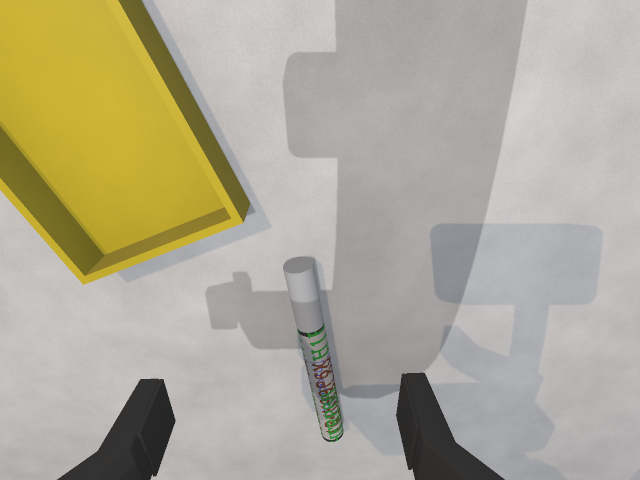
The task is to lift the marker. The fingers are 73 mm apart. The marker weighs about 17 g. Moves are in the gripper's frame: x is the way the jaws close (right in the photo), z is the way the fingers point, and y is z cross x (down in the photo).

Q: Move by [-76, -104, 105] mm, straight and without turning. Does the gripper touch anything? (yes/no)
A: yes

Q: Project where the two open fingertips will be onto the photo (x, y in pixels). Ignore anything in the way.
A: [23, 30] and [195, 29]
